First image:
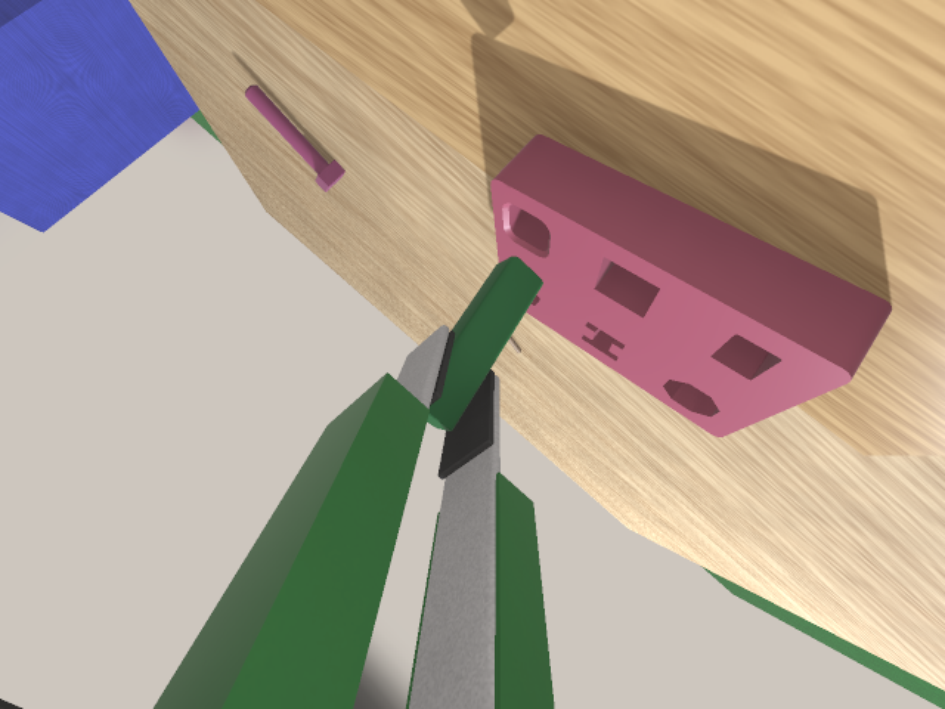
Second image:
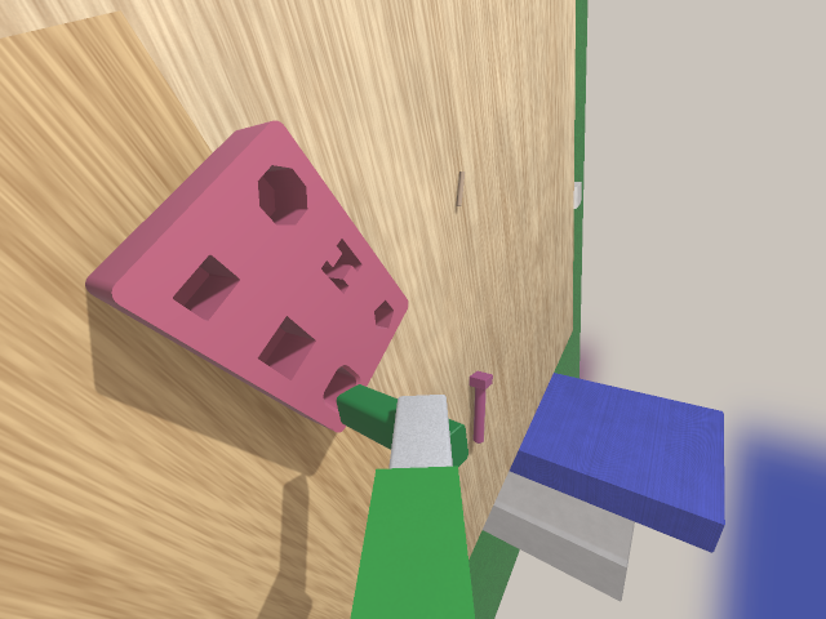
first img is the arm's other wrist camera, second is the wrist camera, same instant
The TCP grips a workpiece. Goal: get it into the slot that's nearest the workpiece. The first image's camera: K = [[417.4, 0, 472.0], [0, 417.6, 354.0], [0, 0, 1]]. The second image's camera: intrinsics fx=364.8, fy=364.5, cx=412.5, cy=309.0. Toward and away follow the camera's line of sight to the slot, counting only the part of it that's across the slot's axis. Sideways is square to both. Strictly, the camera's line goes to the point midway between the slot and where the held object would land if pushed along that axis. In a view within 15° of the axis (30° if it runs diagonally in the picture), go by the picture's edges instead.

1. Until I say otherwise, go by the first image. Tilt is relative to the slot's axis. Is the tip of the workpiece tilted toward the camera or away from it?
away

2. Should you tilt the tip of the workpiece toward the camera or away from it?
toward

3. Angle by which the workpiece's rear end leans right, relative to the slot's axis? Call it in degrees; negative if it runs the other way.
6.9

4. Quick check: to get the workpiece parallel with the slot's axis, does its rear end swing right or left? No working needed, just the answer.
left

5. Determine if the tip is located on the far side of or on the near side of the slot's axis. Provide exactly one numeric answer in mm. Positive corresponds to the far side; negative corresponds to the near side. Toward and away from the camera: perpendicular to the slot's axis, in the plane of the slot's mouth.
-12.6

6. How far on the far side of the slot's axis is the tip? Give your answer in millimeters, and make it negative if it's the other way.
-12.6

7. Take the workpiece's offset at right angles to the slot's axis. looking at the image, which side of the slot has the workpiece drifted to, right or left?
right

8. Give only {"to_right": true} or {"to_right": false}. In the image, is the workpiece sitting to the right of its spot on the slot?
{"to_right": true}
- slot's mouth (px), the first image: (525, 231)
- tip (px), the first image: (519, 274)
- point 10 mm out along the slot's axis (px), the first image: (511, 247)
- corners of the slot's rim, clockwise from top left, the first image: (505, 203), (547, 226), (544, 257), (507, 235)
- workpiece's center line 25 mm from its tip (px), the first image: (487, 323)
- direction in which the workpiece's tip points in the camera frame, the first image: [0.52, -0.80, 0.32]
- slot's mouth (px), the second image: (343, 389)
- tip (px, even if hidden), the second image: (351, 403)
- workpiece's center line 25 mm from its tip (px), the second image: (384, 418)
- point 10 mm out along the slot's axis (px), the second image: (355, 394)
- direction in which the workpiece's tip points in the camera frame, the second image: [-0.71, -0.09, 0.70]
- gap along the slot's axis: 22.3 mm
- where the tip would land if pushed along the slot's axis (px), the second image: (322, 392)
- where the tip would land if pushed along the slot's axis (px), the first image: (553, 235)

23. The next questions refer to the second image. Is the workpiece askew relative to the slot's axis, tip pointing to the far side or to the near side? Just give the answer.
far side
